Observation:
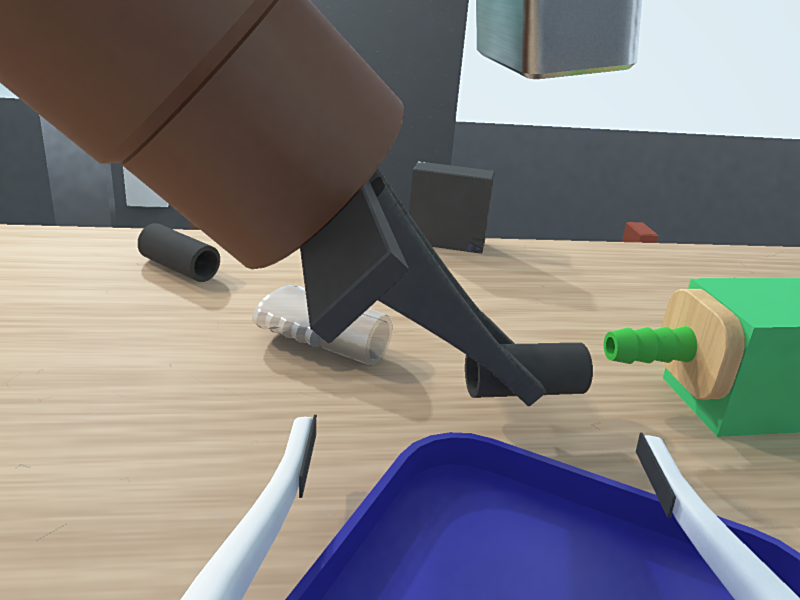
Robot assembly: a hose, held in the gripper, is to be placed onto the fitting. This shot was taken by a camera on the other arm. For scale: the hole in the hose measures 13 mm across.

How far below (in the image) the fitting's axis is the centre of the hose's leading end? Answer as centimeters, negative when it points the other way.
0.71
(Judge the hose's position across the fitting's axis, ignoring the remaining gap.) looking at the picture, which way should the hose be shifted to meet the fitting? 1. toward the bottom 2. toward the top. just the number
2
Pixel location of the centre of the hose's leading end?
x=581, y=368
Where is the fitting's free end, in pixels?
x=610, y=346
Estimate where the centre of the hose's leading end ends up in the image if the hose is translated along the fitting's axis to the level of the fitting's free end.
x=614, y=367
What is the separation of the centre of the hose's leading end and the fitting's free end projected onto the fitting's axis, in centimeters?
1.18 cm
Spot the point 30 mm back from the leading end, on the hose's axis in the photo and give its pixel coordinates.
x=495, y=370
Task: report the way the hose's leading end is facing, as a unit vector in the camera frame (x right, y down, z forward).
[0.98, -0.01, 0.19]
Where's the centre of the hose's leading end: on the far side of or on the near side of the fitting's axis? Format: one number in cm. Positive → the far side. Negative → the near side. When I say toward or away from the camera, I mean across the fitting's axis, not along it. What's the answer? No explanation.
-0.20
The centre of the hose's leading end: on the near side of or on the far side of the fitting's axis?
Near side
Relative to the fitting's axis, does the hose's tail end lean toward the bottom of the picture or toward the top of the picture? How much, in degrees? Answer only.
0°
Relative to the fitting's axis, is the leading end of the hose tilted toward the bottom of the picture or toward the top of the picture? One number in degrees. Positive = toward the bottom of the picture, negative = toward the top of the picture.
0
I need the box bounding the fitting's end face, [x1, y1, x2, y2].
[603, 331, 617, 360]
